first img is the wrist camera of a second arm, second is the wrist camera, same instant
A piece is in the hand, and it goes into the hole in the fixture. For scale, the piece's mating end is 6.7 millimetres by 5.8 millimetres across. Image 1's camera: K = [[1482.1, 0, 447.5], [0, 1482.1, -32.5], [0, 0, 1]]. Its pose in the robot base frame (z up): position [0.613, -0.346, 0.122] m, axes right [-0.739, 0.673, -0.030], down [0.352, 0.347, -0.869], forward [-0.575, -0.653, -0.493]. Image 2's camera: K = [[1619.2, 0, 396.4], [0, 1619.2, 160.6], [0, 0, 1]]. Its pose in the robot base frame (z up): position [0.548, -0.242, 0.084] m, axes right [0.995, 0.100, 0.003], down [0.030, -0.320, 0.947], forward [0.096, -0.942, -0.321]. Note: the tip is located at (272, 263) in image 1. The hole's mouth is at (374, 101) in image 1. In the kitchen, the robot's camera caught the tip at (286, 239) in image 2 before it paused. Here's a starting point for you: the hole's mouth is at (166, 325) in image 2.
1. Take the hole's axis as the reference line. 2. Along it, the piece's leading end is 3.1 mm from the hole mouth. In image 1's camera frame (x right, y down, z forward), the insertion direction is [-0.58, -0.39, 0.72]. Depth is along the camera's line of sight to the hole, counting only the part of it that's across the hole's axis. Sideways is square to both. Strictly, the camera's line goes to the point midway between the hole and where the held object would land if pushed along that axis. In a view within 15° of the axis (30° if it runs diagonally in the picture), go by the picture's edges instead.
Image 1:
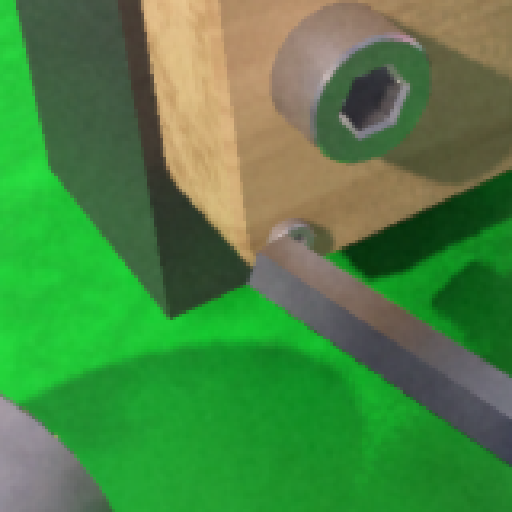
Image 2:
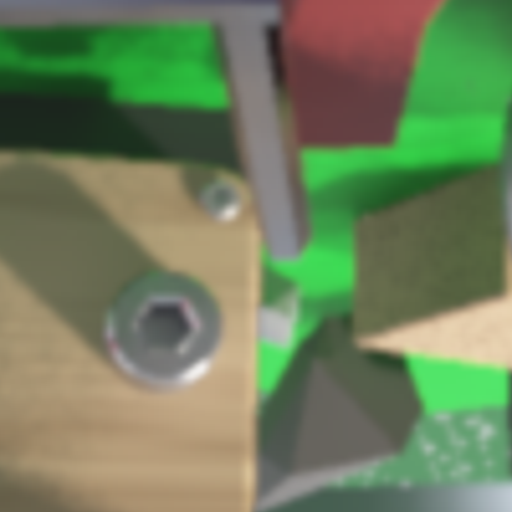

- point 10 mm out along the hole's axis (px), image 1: (432, 149)
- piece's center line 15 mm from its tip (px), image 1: (382, 337)
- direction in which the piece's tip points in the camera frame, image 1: [-0.73, -0.32, 0.60]
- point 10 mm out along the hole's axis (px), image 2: (173, 306)
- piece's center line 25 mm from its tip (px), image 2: (275, 177)
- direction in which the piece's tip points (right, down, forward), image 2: [-0.02, 0.33, 0.95]
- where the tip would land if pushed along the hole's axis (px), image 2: (282, 246)
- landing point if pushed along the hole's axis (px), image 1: (256, 247)
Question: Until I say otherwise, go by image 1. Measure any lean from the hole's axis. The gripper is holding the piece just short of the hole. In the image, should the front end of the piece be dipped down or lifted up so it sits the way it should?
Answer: up
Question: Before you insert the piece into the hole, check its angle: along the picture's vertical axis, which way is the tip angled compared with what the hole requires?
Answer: Down
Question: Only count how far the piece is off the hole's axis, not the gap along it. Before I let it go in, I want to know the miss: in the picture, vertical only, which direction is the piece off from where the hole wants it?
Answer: Down
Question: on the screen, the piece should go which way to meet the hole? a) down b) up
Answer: b
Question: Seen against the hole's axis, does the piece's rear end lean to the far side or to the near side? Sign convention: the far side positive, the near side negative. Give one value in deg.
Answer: 6.5
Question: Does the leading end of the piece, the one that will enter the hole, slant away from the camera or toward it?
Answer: toward
